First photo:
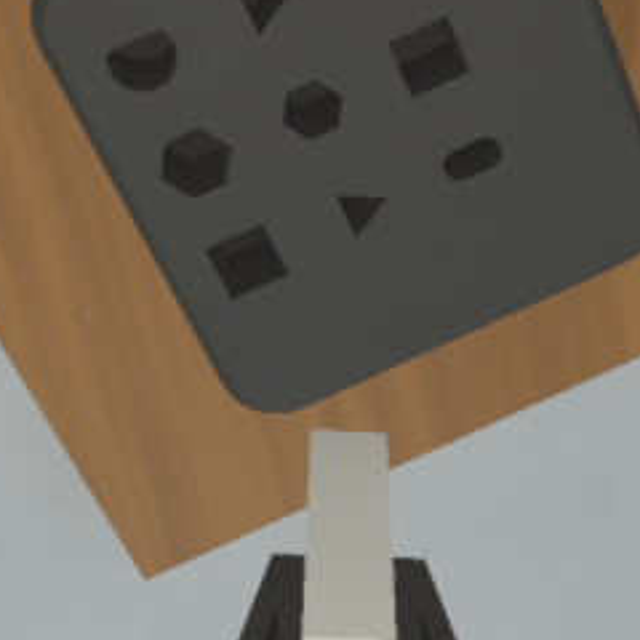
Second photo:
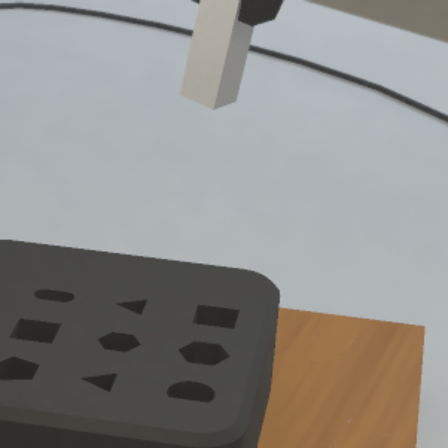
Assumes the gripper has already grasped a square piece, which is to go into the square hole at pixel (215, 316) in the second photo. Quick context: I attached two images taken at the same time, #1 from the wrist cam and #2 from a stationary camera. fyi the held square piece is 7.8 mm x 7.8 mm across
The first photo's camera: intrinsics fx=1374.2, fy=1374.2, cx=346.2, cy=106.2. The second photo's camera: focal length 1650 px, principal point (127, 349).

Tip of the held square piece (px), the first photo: (347, 463)
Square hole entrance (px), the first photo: (247, 261)
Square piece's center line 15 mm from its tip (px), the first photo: (347, 563)
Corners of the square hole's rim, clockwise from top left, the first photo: (204, 249), (262, 222), (288, 274), (231, 300)
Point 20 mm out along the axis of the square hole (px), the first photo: (259, 336)
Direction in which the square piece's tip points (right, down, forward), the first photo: [0.00, -0.38, 0.92]
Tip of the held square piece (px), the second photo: (207, 98)
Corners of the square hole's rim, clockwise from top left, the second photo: (198, 304), (239, 309), (234, 328), (191, 323)
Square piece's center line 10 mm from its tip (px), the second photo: (219, 47)
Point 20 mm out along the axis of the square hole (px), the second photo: (223, 222)
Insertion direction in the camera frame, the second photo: [-0.05, 0.88, 0.48]
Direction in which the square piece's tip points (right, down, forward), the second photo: [-0.19, 0.85, 0.50]
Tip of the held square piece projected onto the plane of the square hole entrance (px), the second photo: (193, 300)
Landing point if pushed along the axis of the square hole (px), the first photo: (302, 280)

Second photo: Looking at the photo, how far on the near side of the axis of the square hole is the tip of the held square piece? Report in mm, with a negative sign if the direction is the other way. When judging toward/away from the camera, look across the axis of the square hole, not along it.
-6

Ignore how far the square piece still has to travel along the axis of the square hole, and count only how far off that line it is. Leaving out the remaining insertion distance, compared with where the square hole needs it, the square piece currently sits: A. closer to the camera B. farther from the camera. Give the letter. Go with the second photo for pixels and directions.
B

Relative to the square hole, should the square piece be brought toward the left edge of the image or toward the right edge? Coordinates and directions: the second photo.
It should be brought toward the right edge.

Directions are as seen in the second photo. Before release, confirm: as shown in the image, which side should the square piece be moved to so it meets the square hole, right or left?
Right

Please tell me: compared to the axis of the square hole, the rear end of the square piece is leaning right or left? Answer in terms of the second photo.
Right

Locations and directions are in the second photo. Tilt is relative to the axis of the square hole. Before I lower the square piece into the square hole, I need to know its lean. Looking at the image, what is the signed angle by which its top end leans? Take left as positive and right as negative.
-8°

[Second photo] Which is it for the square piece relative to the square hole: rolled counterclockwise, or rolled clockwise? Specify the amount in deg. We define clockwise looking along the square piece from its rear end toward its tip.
25° clockwise
